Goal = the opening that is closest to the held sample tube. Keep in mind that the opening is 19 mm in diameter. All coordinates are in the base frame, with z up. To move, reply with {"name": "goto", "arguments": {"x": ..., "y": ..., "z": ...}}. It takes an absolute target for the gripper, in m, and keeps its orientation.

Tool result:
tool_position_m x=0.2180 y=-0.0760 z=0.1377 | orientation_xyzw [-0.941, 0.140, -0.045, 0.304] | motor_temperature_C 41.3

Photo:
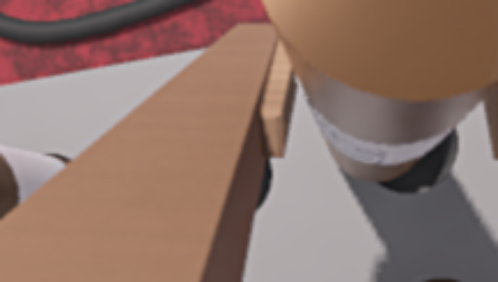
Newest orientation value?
[-0.941, 0.140, -0.045, 0.304]
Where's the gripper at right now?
x=0.2180 y=-0.0760 z=0.1377
